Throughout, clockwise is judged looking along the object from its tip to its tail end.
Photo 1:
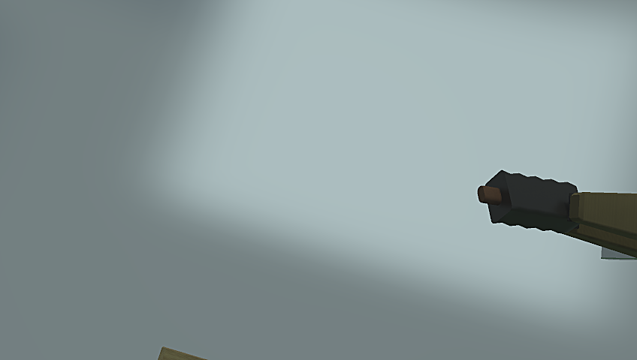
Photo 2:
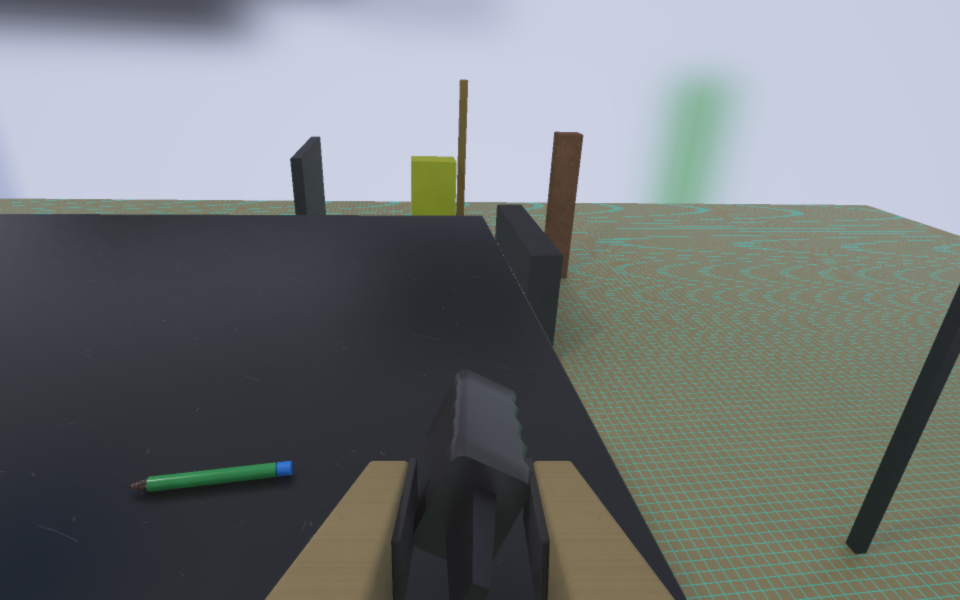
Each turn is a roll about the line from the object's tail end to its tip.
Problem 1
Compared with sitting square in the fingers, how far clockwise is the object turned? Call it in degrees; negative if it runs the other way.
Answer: -26
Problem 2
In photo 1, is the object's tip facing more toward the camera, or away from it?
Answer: toward
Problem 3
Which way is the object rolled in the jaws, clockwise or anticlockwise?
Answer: anticlockwise
